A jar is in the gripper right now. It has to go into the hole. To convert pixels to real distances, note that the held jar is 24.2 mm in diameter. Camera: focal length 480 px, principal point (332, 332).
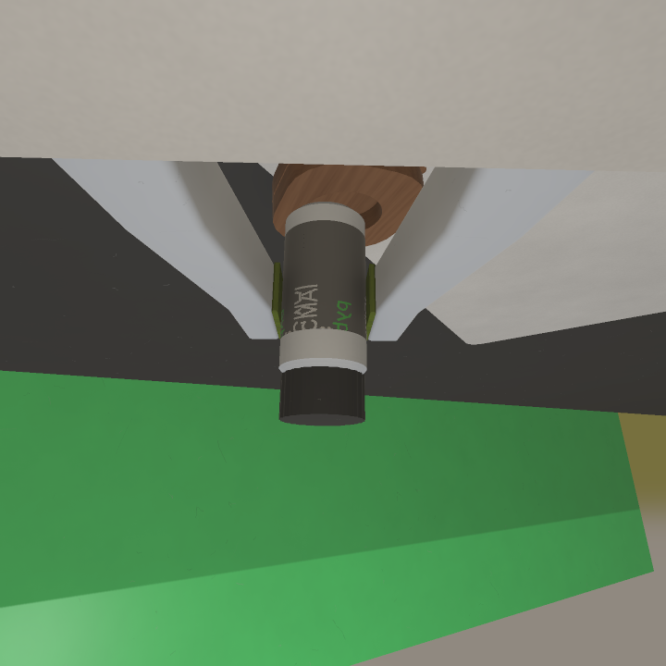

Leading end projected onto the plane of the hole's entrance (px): (324, 195)
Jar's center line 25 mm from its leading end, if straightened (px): (329, 296)
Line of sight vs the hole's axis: 59 degrees
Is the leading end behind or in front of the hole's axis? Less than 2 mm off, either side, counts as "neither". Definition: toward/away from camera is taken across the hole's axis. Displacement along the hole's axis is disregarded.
In front
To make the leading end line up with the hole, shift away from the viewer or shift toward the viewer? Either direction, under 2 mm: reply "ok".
Away
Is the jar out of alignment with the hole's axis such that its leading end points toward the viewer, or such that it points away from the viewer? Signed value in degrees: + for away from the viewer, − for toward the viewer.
+1
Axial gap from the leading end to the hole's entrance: 8.8 mm
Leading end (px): (325, 220)
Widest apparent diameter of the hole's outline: 80 px
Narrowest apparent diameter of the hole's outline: 43 px
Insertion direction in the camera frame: [-0.05, -0.95, 0.30]
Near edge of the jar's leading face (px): (323, 201)
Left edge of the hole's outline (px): (302, 217)
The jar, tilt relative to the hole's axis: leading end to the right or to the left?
Right
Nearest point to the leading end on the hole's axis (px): (343, 238)
